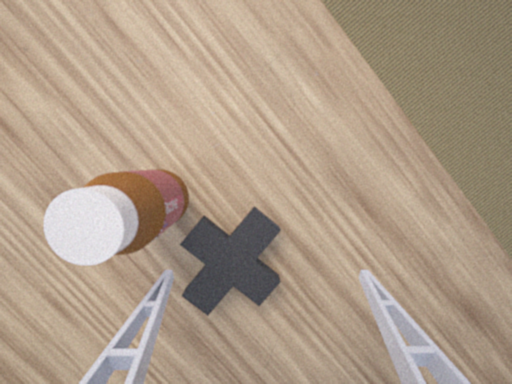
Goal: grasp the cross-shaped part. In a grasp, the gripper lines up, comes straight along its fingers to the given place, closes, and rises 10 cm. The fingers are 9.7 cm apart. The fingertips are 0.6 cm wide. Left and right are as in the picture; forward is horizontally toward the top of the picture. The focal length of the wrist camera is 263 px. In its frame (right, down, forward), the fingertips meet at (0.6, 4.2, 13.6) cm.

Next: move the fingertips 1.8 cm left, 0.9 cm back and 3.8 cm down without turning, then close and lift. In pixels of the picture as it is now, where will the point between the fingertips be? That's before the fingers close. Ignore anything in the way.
(235, 263)

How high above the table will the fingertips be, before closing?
0.7 cm

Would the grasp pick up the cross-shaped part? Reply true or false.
true

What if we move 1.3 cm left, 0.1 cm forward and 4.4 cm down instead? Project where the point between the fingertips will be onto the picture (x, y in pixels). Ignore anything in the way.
(243, 245)

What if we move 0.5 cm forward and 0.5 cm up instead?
(268, 269)

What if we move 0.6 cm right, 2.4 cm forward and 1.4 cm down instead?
(276, 222)

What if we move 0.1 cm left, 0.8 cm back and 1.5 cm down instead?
(264, 276)
